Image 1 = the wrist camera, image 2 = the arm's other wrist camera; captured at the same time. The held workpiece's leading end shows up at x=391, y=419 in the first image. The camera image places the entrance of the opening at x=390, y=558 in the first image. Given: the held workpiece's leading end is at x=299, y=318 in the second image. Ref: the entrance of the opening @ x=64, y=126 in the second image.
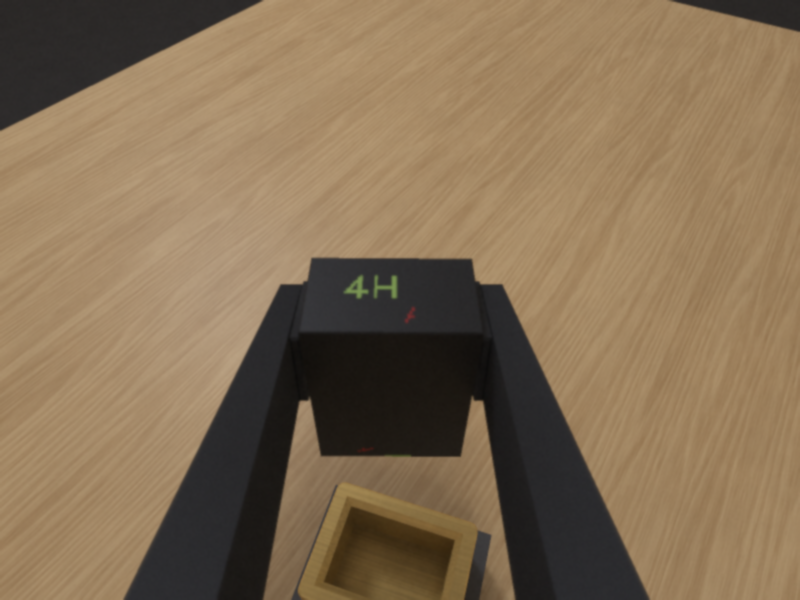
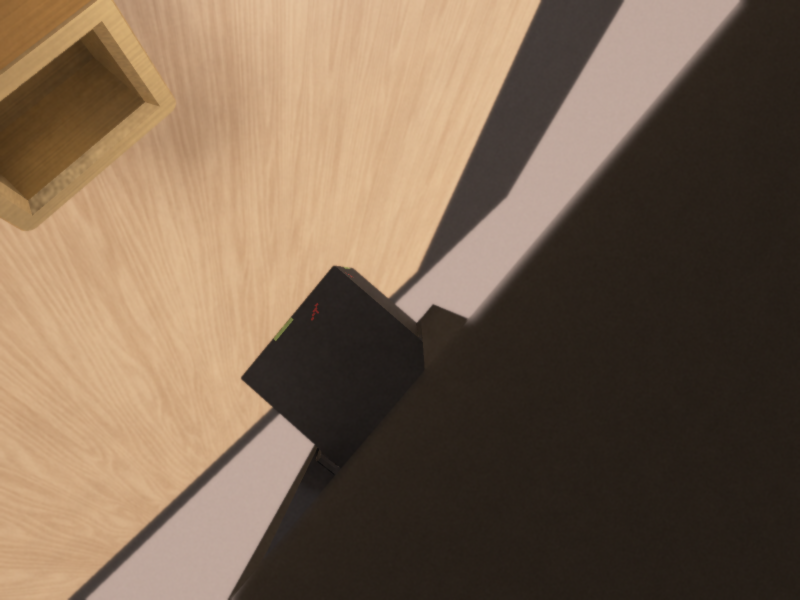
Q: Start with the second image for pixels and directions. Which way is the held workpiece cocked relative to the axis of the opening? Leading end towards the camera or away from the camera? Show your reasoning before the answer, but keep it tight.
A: If it were straight, the held workpiece would be seen about 74° from end-on
It's seen about 80° from end-on
Its tail end leans 80 - 74 = 6° away from the camera, so its leading end points towards the camera
Final answer: towards
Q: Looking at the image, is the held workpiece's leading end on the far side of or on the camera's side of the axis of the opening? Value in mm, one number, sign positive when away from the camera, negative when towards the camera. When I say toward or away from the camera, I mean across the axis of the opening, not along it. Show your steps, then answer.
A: The second image: leading end at x=299, y=318, opening at x=64, y=126
The first image: leading end at x=391, y=419, opening at x=390, y=558
Let g be the gap along the axis, d the offset away from the second image's camera, and s the offset downward in the second image
s ≈ -3.6 mm
In the second image it looks 55.5 mm out along the axis: 0.73 g + 0.69 d + 0.01 s = 55.5
In the first image it looks 29.0 mm out along the axis: 0.22 g + 0.93 d - 0.29 s = 29.0
Solving: g = 61.4 mm, d = 15.5 mm
Final answer: +15.5
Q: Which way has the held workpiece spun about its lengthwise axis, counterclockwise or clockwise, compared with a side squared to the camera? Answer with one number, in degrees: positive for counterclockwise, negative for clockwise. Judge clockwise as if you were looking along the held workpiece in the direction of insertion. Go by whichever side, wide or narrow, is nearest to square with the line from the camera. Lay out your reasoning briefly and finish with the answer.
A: Across its leading end, its midline runs from x=257, y=370 to x=343, y=265
Square to the camera, that would run from x=252, y=371 to x=345, y=268
So it's rolled about 14° counterclockwise
Final answer: +14
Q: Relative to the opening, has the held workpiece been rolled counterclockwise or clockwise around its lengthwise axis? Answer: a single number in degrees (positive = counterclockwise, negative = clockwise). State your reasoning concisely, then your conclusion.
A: Across its leading end, its midline runs from x=257, y=370 to x=343, y=265
Matched to the opening, that would run from x=251, y=371 to x=346, y=268
So it's rolled about 18° counterclockwise
Final answer: +18
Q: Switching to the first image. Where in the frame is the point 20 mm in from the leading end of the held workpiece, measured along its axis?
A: x=391, y=365
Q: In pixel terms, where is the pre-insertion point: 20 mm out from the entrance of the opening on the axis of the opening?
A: x=390, y=540
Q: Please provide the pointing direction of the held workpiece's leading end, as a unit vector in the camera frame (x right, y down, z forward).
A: [-0.01, 0.71, 0.71]
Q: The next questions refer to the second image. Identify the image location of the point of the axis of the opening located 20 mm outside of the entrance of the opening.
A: x=126, y=183
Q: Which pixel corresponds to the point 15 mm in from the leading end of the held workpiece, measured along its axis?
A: x=350, y=363
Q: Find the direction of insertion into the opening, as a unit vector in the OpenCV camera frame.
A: [-0.75, -0.64, 0.17]
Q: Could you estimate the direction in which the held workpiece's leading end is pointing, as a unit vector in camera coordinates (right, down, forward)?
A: [-0.76, -0.65, 0.06]
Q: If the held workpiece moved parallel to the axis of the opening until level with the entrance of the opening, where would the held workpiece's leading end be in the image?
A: x=114, y=150
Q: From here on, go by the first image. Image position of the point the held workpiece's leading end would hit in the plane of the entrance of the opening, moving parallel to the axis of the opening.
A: x=392, y=506
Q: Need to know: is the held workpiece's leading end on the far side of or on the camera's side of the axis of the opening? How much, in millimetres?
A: 15.5 mm to the far side
